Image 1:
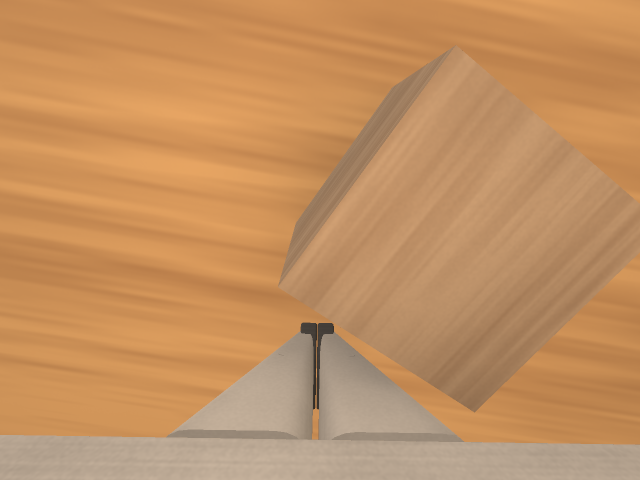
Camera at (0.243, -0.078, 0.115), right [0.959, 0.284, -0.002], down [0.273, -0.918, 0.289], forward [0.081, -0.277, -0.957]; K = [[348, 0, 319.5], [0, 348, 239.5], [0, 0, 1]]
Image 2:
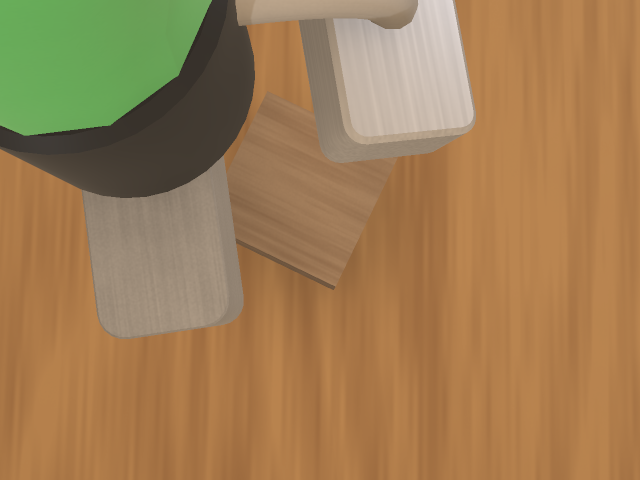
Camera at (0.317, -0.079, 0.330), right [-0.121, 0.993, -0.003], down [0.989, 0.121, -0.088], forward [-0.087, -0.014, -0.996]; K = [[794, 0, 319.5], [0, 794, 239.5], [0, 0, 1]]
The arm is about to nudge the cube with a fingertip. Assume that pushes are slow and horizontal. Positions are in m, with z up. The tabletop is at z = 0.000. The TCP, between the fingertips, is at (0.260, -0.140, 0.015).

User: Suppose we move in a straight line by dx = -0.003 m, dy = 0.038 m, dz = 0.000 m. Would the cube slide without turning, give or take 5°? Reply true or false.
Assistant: false

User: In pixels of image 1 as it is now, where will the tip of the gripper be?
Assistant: (345, 227)
